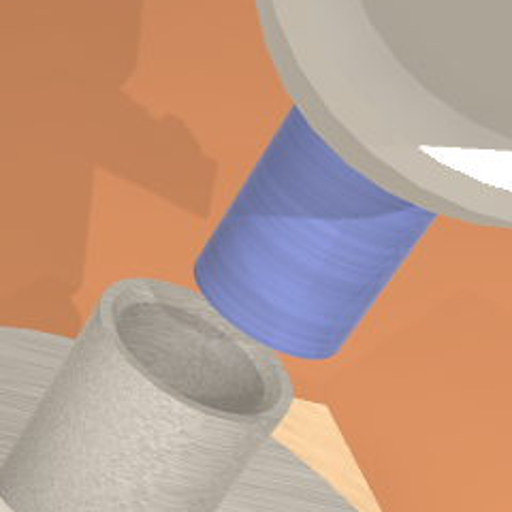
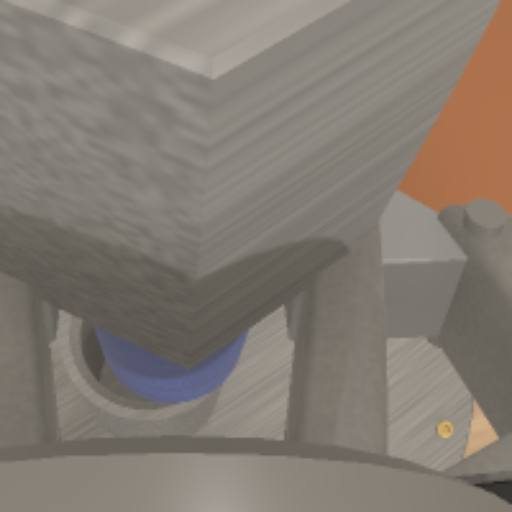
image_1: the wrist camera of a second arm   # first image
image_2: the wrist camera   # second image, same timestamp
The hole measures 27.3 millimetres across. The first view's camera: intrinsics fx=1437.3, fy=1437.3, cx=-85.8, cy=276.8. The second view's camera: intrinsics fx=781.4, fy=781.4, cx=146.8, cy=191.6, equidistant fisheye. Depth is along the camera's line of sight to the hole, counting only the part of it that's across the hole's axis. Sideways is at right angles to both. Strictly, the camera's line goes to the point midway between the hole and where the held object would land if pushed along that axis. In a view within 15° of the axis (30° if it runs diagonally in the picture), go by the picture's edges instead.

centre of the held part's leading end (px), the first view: [267, 303]
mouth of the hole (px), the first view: [196, 347]
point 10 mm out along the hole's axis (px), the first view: [226, 302]
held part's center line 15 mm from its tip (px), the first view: [317, 228]
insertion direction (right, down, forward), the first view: [-0.38, 0.76, 0.53]
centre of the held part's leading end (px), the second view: [172, 332]
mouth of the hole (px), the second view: [146, 333]
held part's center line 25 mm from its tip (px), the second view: [172, 290]
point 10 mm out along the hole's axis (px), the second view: [144, 320]
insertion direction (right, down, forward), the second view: [0.03, 0.42, 0.91]
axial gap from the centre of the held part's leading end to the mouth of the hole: 15.5 mm
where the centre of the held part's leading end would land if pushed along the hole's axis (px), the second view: [172, 352]
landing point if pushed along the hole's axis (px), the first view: [218, 374]
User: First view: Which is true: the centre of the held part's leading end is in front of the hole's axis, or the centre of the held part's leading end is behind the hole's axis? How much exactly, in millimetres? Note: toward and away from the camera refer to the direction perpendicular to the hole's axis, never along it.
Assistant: in front, 3.6 mm
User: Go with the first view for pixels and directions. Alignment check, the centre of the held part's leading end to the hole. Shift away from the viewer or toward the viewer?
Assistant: away
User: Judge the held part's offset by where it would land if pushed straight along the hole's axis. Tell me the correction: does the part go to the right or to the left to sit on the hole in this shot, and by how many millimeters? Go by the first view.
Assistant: To the left, 5.4 millimeters
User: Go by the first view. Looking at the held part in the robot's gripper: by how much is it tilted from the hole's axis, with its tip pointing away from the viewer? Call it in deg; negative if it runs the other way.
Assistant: 0
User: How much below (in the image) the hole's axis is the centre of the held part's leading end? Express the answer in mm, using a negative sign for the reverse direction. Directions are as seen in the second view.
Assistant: +4.0
